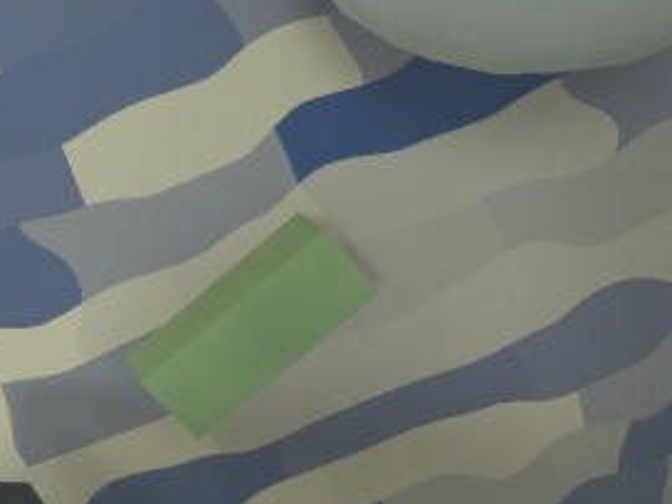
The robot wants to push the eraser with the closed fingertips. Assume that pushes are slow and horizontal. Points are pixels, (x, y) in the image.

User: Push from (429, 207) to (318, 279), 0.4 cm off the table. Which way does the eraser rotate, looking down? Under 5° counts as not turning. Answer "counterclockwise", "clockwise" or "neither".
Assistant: neither
